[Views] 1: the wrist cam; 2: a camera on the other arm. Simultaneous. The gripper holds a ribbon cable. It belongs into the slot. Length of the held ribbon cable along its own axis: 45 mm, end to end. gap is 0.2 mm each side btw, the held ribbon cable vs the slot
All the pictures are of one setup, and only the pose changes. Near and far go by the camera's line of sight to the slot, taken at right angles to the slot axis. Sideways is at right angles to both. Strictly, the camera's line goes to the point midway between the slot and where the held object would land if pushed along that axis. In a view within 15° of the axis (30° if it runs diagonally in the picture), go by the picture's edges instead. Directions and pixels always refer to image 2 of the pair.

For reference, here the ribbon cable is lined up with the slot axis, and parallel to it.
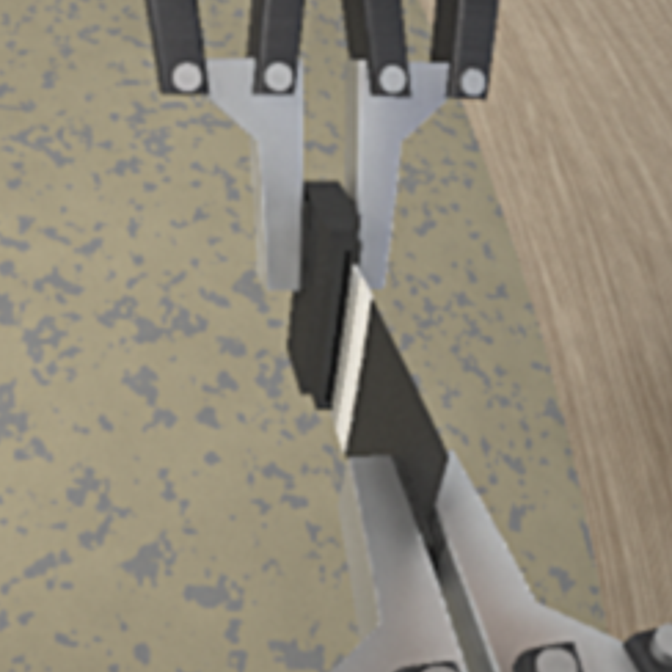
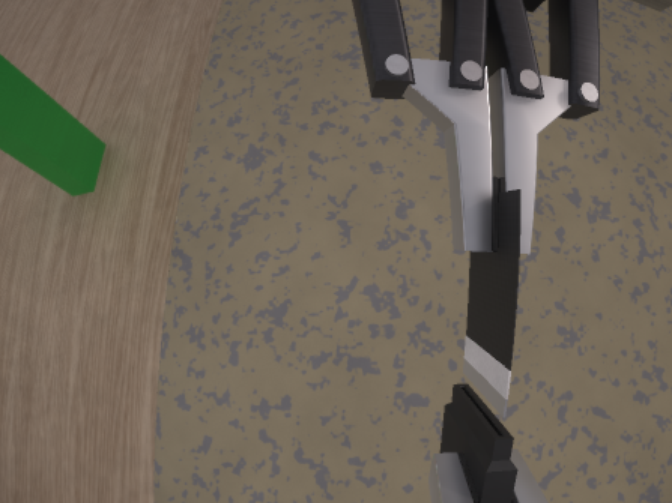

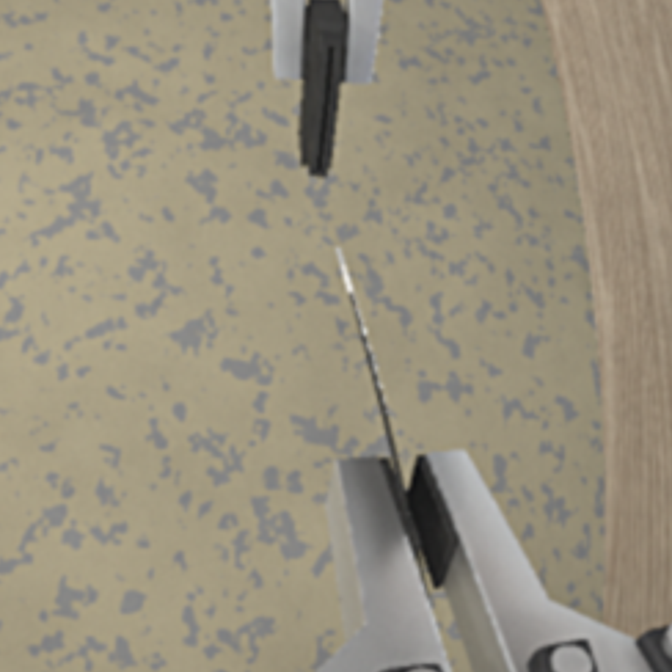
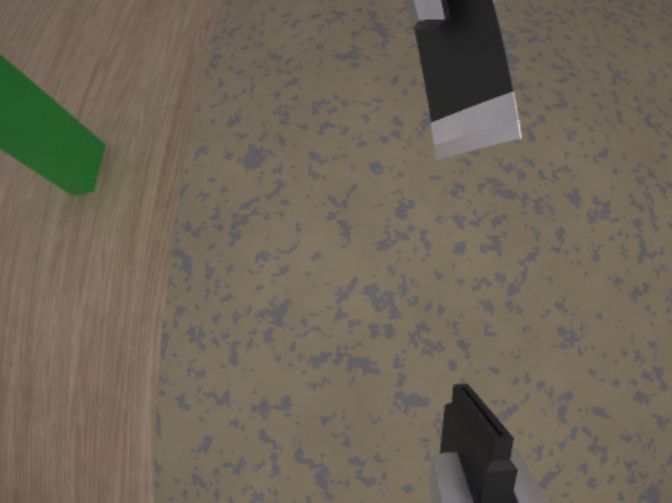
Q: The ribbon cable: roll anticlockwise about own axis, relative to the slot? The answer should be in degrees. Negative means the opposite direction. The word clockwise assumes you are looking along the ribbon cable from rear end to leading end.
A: 22

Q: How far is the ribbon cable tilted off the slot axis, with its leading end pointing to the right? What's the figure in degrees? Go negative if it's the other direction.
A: 6

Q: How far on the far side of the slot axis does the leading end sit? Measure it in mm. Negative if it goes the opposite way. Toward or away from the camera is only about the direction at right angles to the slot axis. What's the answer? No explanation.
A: 4.2

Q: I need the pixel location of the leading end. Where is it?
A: (474, 150)

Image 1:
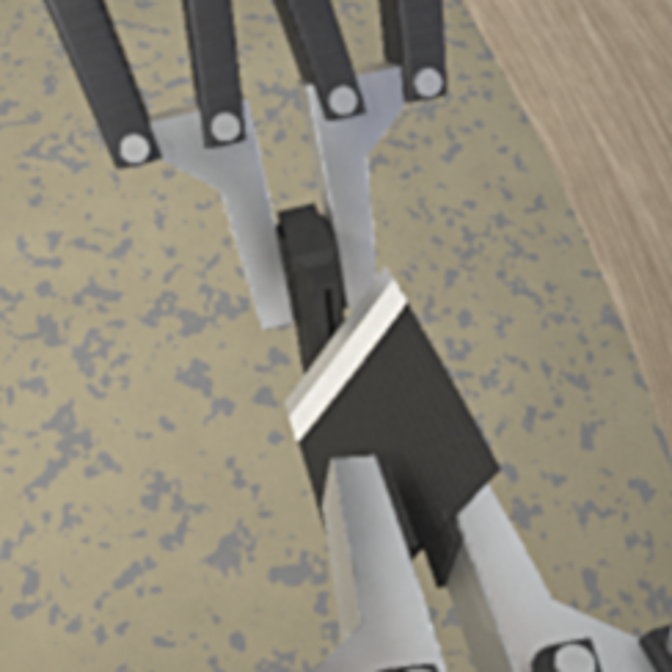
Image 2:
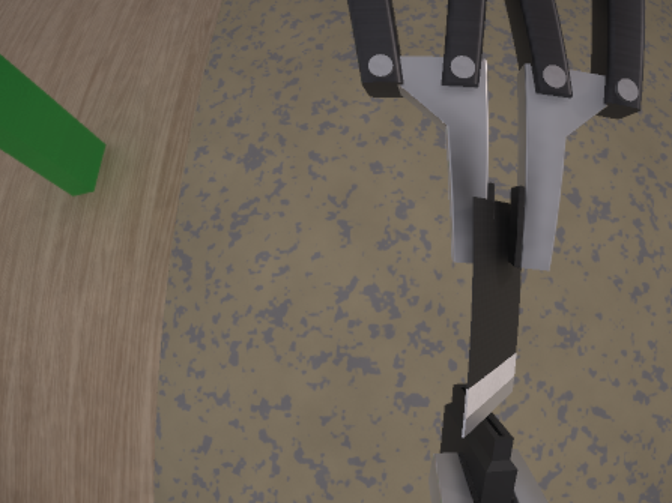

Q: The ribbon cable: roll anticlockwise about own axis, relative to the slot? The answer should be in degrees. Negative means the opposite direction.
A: -41

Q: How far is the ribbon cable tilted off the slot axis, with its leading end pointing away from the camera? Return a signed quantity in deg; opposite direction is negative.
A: 1

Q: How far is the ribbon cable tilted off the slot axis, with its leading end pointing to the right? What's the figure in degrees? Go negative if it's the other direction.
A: 1

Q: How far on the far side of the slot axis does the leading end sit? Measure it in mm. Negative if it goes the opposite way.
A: -6.2

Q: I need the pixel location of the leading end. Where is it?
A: (490, 411)

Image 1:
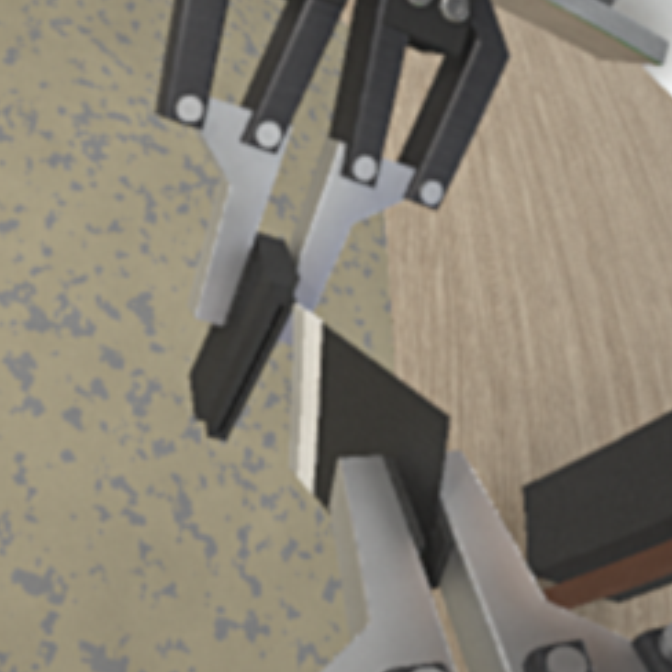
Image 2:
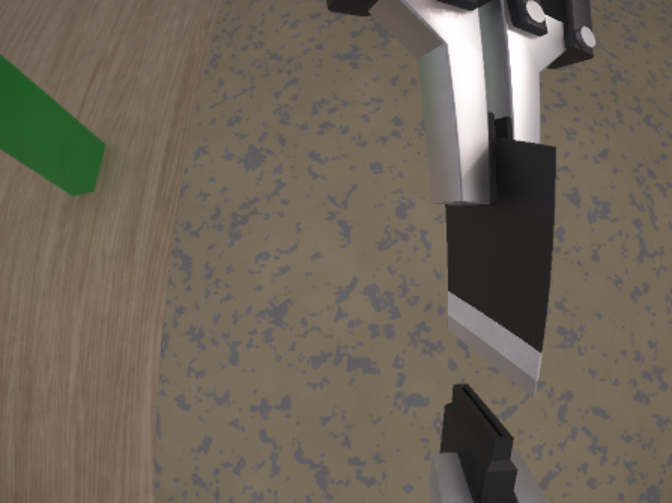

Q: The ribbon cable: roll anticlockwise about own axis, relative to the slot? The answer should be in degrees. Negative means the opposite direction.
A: 19

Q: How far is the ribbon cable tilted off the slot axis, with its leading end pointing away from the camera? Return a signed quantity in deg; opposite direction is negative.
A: 18

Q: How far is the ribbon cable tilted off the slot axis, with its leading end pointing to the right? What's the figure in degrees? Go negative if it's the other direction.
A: 1

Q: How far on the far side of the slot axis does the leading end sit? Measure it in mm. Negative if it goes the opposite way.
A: -8.4

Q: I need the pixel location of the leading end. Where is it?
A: (487, 360)

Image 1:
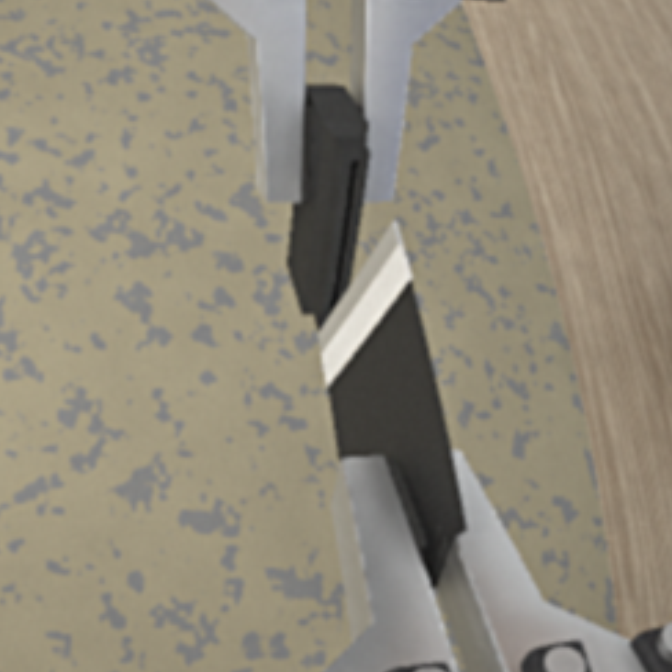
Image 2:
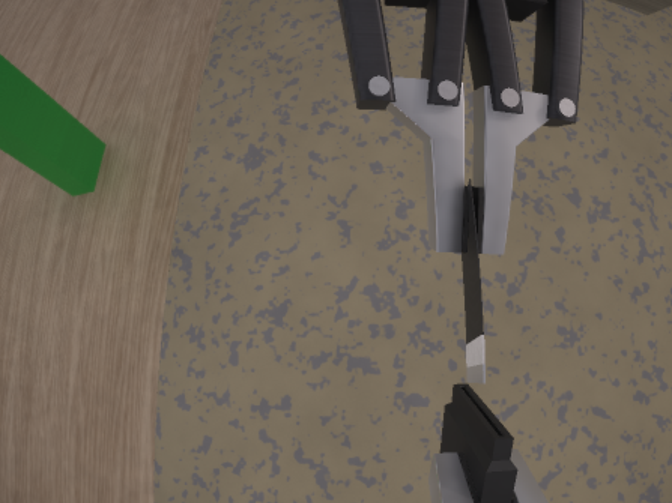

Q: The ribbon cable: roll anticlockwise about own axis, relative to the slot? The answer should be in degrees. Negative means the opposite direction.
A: -11

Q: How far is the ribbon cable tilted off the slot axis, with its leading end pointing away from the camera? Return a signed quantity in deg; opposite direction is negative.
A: -18

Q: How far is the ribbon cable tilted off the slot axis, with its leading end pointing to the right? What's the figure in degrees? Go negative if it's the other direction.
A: 7

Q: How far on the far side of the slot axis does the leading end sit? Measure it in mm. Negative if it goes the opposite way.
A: 2.5

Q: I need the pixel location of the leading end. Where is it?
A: (474, 382)
